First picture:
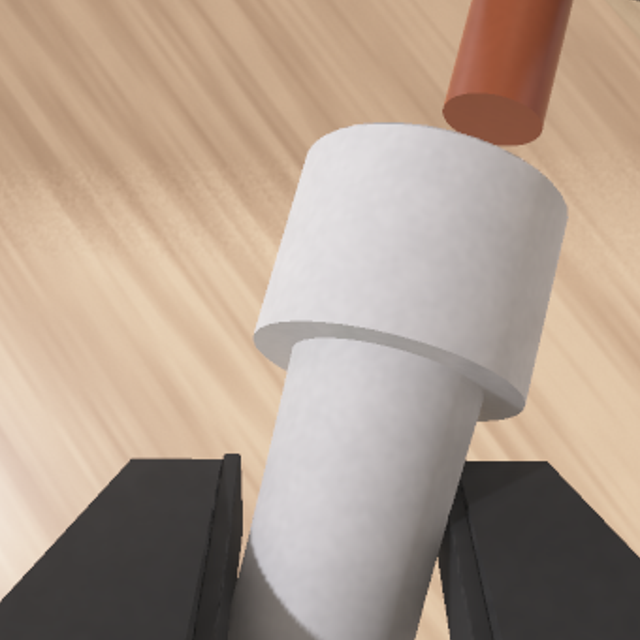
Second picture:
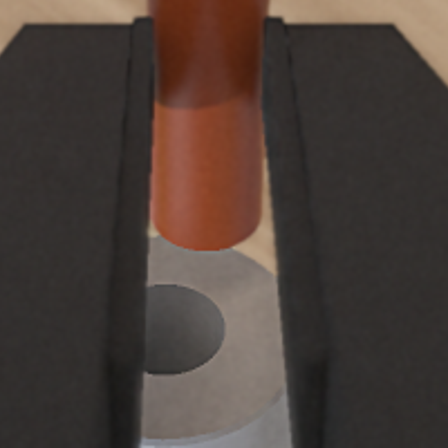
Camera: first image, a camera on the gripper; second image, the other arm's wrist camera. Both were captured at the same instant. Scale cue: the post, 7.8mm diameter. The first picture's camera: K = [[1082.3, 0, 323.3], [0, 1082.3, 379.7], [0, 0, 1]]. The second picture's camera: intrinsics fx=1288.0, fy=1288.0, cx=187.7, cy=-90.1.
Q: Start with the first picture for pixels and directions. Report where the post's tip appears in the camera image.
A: (492, 120)
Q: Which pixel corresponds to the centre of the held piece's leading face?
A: (435, 191)
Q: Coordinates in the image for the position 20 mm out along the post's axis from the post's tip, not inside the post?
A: (430, 364)
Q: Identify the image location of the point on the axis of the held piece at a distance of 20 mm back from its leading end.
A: (366, 453)
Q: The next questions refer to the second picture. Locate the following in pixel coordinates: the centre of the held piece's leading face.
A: (165, 327)
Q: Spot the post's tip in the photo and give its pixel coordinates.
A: (206, 210)
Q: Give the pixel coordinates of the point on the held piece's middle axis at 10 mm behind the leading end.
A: (166, 427)
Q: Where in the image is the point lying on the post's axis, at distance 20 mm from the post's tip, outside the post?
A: (204, 411)
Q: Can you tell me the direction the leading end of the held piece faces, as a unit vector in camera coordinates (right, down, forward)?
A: [0.00, -0.88, -0.47]
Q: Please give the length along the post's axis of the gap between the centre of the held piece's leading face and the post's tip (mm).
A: 8 mm
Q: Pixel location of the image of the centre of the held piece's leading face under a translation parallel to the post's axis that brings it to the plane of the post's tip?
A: (164, 240)
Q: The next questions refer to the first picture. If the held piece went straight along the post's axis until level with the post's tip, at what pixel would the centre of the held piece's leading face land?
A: (460, 93)
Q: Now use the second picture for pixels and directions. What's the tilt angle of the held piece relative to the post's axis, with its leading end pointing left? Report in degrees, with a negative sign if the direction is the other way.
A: 0
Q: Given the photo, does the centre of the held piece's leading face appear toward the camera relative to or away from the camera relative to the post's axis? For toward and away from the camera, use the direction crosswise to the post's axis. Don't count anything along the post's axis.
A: toward
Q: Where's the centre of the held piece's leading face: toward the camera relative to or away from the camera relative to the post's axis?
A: toward
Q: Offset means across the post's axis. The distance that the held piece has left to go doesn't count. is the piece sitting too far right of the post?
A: no
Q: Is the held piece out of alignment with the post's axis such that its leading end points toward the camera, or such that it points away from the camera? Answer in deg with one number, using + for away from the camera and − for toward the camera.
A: 1
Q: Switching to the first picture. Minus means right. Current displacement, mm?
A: 3 mm
